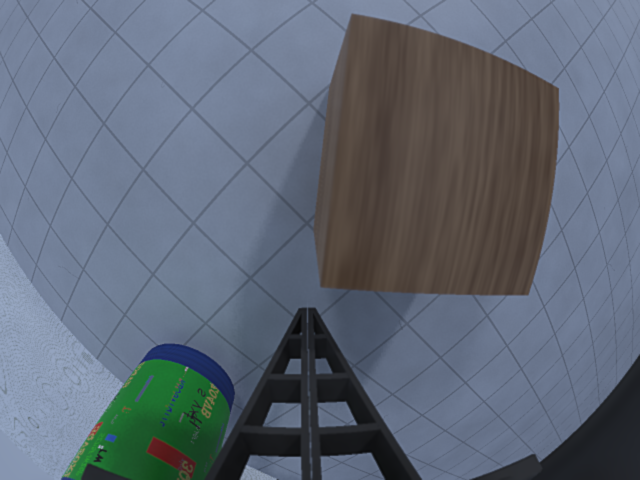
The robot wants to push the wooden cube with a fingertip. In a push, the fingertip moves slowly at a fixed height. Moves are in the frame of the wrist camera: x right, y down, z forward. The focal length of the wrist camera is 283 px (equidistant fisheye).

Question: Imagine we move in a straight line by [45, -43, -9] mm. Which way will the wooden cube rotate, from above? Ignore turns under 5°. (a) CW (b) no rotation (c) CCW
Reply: c

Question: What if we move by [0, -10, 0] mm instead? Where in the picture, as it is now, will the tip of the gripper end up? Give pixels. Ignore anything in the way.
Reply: [307, 291]

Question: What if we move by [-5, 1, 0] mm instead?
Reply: [294, 317]
